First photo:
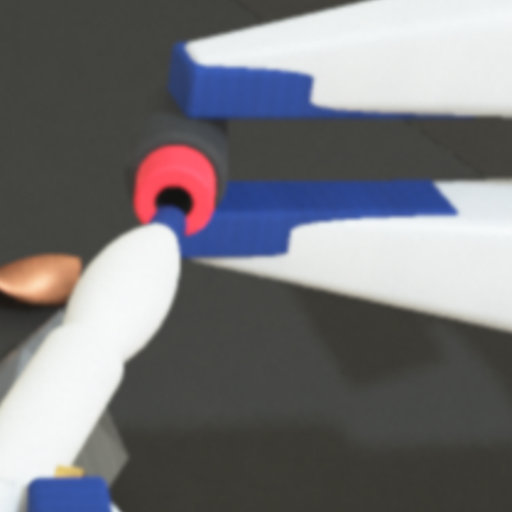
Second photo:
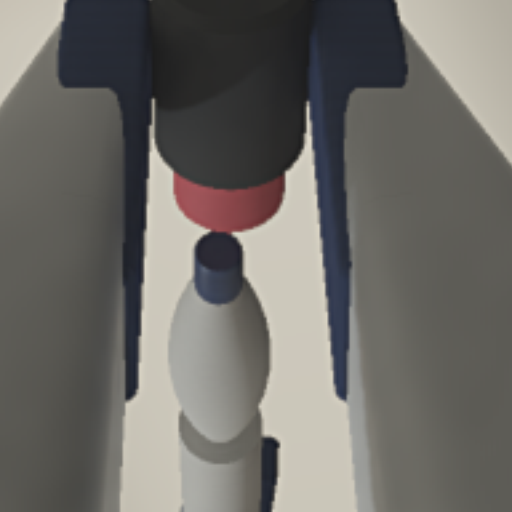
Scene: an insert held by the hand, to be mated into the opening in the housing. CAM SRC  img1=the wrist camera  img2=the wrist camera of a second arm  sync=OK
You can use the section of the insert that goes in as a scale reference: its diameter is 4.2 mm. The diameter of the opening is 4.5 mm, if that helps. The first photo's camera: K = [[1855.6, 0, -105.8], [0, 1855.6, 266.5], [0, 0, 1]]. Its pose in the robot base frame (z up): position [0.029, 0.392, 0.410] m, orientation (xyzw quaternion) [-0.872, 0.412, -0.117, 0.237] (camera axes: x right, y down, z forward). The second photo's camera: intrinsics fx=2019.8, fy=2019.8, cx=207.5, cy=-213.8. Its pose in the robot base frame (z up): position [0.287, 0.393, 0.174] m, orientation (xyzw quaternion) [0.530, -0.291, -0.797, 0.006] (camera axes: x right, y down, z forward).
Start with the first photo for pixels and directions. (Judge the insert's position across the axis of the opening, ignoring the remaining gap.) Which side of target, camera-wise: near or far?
Near.
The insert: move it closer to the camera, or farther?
Farther
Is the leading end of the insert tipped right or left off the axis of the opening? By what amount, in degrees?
right, 12°
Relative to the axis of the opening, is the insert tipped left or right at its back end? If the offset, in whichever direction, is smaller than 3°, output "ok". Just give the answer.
left
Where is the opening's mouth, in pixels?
x=173, y=203
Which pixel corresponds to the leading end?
x=170, y=222
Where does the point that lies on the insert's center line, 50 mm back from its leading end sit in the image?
x=30, y=442
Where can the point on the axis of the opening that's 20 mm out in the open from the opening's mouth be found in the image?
x=167, y=280
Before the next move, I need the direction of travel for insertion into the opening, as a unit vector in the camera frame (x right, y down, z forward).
[0.17, -0.44, 0.89]
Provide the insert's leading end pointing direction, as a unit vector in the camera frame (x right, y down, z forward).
[0.37, -0.41, 0.83]
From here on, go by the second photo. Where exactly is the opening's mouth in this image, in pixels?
x=229, y=193
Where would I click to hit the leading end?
x=218, y=250
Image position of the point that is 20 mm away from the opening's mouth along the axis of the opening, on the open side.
x=227, y=350
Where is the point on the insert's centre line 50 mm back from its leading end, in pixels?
x=221, y=488
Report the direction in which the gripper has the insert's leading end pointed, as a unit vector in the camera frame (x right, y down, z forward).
[-0.01, -0.66, -0.75]
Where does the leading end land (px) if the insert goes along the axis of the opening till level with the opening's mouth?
x=218, y=190
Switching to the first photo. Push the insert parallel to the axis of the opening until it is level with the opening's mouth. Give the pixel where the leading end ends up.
x=172, y=196
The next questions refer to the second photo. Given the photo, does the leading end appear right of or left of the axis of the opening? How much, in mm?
left, 1 mm
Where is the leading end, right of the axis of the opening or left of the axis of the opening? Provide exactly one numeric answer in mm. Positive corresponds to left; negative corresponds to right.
+1
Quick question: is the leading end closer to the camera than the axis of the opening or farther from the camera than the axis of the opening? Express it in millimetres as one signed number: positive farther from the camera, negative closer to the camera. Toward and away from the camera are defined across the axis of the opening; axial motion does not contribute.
0
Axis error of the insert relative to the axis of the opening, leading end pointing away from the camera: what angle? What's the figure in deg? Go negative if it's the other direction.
-12
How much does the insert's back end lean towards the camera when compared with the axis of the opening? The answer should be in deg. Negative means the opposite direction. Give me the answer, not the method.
-12
